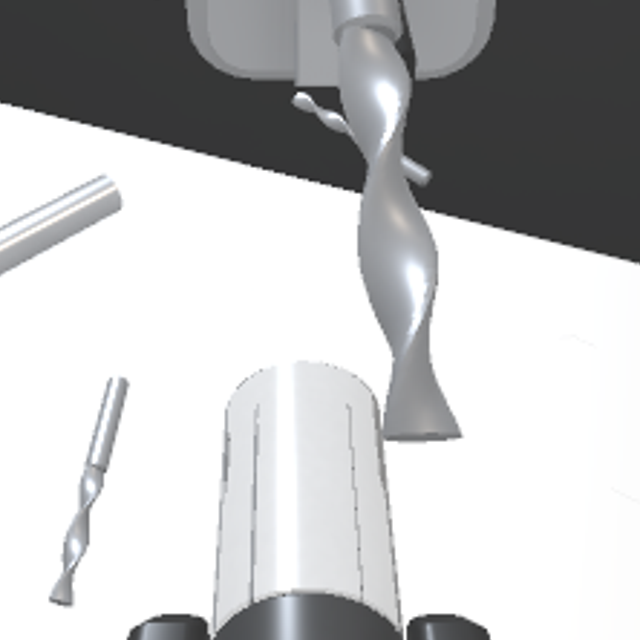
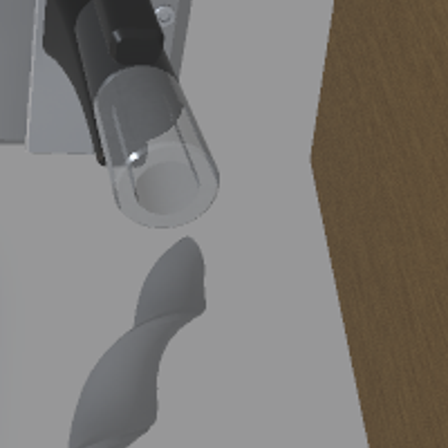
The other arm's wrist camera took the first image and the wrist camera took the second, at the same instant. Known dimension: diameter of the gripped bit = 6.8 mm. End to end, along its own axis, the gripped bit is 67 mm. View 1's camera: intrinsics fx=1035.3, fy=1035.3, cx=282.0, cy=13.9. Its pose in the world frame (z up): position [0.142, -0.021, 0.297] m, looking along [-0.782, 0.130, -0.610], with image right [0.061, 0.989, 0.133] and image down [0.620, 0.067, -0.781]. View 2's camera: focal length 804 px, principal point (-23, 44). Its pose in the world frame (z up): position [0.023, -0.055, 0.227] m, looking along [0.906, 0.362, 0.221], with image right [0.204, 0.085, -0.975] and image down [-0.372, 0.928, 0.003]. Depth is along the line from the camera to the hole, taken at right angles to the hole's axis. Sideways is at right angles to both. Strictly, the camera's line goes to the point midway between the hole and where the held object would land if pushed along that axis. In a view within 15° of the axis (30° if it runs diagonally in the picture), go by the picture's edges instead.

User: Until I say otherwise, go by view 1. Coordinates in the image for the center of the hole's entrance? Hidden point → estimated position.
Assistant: (302, 414)

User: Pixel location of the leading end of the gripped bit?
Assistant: (422, 437)

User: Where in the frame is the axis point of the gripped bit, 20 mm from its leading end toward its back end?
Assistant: (390, 198)

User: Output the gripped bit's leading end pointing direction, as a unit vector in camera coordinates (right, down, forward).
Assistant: [0.07, 0.83, -0.56]

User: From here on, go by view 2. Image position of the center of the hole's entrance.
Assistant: (167, 188)

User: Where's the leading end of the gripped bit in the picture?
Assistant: (191, 263)

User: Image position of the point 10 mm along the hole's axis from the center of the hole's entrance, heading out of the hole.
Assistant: (187, 250)

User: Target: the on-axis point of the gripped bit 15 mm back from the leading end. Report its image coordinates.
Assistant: (149, 344)

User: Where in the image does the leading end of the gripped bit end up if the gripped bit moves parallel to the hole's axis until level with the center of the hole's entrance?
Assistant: (188, 256)

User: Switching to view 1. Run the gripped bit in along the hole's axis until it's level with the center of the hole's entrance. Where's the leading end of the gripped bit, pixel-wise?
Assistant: (424, 449)

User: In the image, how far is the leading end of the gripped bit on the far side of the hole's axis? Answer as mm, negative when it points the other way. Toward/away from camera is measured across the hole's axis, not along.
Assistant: 4.7

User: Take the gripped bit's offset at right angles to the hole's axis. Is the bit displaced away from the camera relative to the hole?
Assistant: Yes

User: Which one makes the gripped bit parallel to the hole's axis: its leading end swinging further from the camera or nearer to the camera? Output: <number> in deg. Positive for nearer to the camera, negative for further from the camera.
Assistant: 29

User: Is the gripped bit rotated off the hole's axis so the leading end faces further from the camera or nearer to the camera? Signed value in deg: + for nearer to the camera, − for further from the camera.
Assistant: -29
